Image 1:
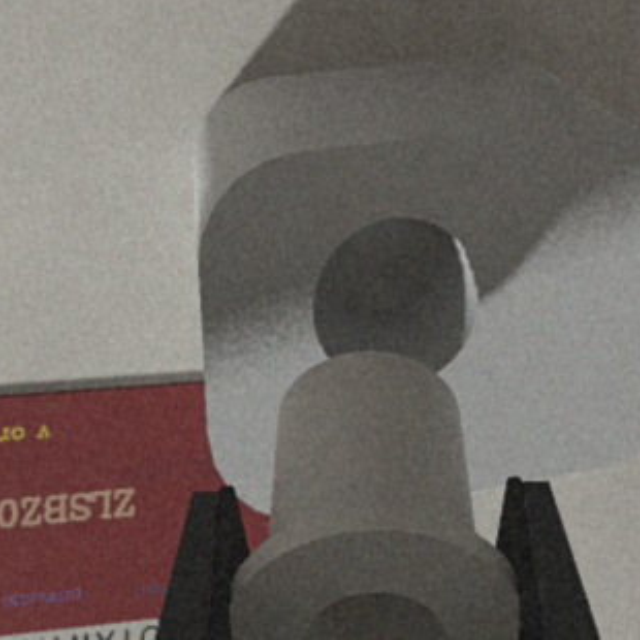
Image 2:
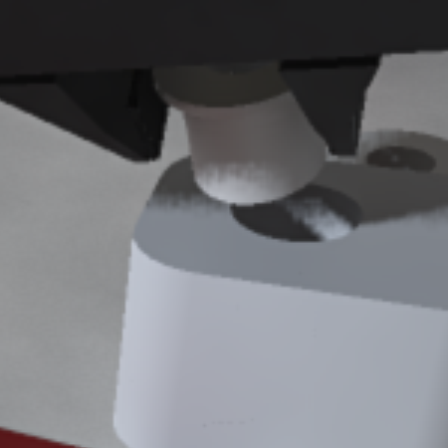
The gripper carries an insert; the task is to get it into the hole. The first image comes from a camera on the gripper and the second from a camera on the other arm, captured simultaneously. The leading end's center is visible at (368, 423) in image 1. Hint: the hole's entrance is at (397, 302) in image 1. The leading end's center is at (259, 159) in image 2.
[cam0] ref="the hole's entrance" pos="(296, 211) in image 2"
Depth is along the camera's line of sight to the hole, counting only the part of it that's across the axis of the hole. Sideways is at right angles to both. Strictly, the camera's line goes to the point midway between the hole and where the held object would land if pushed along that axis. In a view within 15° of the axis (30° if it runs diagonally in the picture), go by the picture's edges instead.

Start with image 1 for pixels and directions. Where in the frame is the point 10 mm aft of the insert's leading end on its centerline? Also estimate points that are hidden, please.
(371, 517)
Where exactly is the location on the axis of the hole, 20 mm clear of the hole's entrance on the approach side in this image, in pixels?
(443, 401)
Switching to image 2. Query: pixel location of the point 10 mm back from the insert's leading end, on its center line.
(252, 106)
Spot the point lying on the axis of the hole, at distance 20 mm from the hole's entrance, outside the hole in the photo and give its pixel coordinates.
(317, 87)
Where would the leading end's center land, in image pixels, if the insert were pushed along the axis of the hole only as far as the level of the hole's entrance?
(249, 225)
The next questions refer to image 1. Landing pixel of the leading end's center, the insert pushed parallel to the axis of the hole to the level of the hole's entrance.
(350, 367)
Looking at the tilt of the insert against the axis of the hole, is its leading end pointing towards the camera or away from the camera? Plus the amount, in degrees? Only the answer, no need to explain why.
14 degrees towards
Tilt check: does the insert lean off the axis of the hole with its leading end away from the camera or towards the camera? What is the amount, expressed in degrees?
14 degrees towards
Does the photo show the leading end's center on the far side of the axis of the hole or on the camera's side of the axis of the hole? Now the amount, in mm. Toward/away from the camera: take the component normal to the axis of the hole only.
4.5 mm to the far side
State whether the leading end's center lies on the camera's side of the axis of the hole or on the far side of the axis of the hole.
Far side
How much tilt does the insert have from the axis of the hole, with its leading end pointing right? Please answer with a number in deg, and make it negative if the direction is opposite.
15
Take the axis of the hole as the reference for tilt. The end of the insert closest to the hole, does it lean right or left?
It leans right.
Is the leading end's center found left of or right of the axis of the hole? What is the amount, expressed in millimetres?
7.5 mm left
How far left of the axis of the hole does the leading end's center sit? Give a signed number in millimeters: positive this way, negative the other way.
7.5
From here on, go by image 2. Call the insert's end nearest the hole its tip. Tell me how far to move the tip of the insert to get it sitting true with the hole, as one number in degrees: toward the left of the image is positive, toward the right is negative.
12°
